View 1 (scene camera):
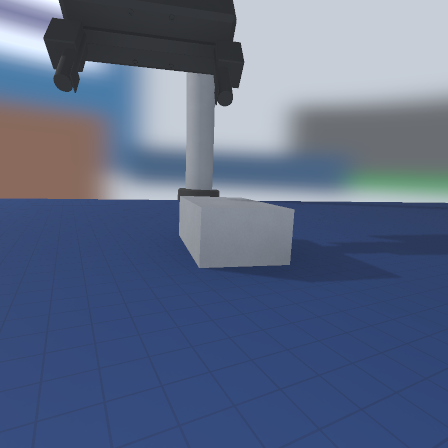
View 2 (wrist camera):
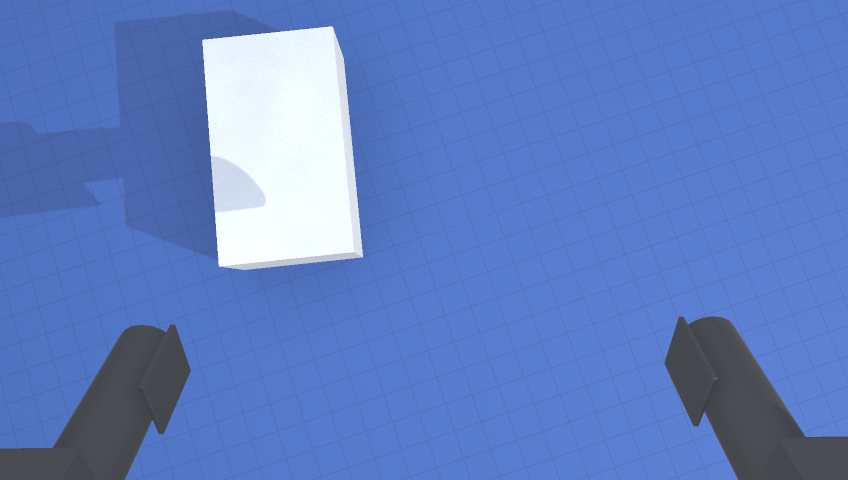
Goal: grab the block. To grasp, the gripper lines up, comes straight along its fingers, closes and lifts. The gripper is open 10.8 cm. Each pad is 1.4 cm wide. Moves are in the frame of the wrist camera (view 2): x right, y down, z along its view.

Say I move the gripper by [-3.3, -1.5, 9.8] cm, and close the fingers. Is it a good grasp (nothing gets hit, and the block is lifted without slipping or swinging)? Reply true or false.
false

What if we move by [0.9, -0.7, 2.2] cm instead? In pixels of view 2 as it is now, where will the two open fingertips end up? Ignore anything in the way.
[254, 304] and [670, 298]

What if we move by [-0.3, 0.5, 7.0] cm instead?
[260, 325] and [576, 320]

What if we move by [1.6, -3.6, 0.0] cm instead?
[257, 184] and [745, 176]
